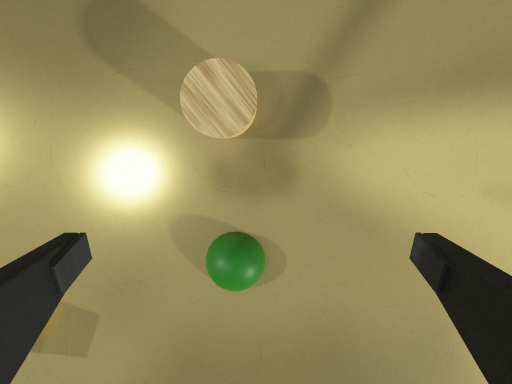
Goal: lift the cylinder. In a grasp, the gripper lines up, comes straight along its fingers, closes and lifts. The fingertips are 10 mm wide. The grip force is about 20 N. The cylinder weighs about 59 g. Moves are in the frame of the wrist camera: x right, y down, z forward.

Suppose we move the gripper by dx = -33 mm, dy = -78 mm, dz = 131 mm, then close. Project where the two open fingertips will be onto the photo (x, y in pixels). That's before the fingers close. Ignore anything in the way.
[138, 110] and [280, 110]

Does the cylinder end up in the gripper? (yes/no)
yes
